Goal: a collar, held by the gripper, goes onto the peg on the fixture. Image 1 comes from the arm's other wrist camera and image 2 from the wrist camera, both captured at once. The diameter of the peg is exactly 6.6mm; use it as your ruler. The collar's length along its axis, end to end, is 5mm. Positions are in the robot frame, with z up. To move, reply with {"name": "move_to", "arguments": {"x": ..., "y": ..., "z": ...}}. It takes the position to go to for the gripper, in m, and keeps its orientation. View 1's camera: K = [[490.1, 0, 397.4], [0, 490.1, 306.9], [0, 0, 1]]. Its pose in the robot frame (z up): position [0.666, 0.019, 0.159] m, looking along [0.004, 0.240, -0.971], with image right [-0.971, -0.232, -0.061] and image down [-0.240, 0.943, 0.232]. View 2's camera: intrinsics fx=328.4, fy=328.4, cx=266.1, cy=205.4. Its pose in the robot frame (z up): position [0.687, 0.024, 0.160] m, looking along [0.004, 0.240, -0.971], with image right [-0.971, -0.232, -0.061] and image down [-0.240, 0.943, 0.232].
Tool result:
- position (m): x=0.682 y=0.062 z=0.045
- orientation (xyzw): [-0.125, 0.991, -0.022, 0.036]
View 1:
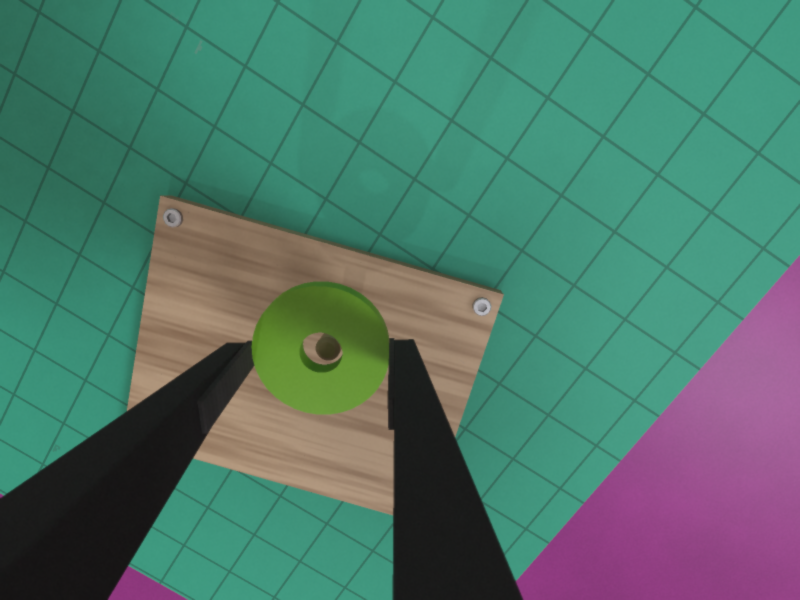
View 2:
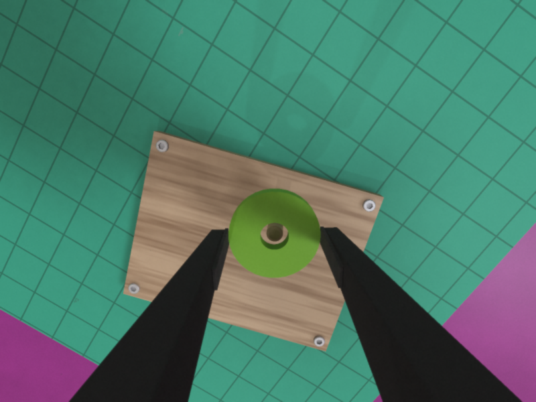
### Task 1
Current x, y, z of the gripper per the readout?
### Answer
x=0.682 y=0.062 z=0.045
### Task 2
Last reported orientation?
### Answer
[-0.125, 0.991, -0.022, 0.036]
